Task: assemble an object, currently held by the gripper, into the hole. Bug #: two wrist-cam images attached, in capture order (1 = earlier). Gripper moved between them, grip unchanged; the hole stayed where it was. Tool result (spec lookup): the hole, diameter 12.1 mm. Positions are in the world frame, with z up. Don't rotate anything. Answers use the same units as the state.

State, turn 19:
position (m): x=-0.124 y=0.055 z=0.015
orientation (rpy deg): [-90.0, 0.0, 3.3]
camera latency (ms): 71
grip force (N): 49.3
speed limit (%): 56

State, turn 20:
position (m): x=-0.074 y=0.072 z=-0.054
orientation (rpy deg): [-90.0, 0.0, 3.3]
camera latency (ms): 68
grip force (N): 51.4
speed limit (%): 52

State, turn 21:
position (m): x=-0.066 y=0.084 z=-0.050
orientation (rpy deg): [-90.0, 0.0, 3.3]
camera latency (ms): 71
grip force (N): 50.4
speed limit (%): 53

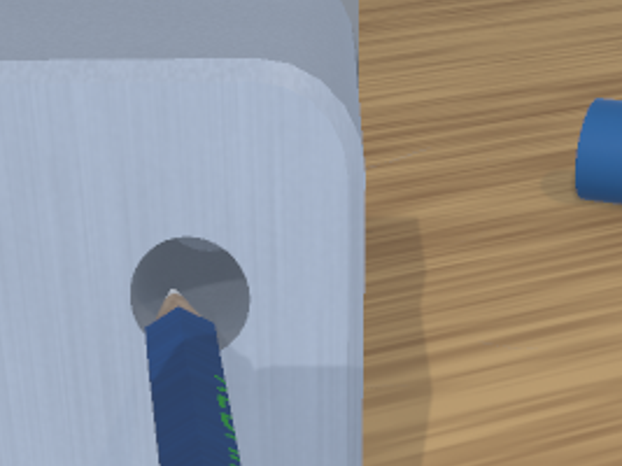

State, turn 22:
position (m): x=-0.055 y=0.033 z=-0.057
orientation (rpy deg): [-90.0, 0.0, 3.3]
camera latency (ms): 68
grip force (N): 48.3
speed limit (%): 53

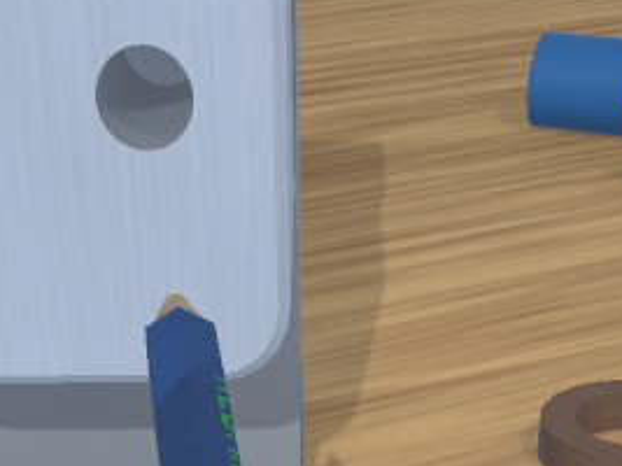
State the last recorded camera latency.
68 ms
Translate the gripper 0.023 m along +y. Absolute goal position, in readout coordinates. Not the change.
x=-0.055 y=0.056 z=-0.057
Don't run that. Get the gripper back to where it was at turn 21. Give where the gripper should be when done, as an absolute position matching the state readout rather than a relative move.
x=-0.066 y=0.084 z=-0.050
